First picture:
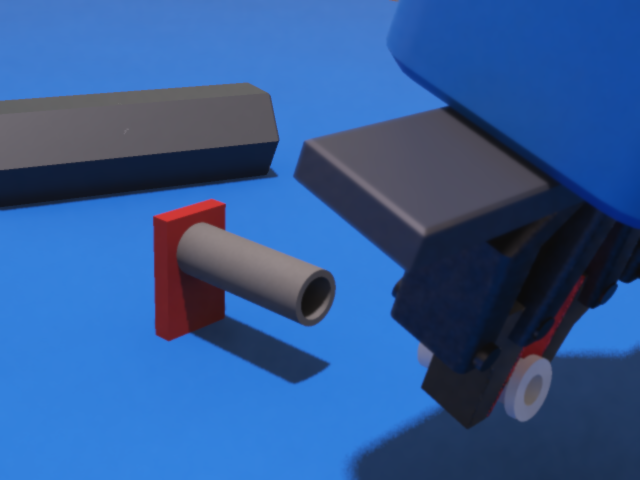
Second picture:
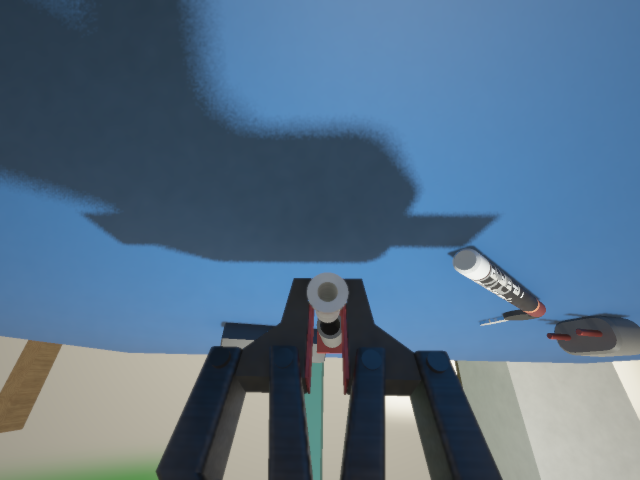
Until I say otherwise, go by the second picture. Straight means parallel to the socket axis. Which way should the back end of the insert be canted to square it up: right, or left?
It should be canted left.

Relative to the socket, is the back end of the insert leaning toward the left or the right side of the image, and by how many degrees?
Toward the right side, 2 degrees
